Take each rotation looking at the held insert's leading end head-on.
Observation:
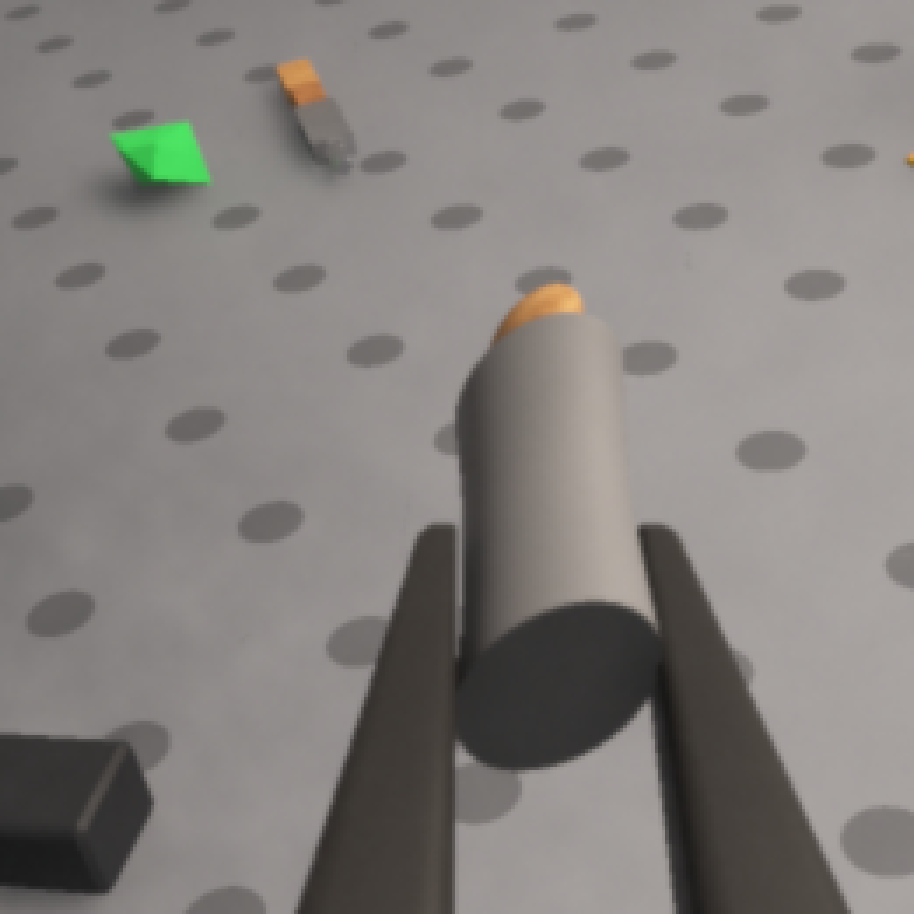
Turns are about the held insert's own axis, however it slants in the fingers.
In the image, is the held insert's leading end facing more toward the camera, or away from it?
Away
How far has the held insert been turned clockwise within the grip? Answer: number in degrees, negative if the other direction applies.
-31
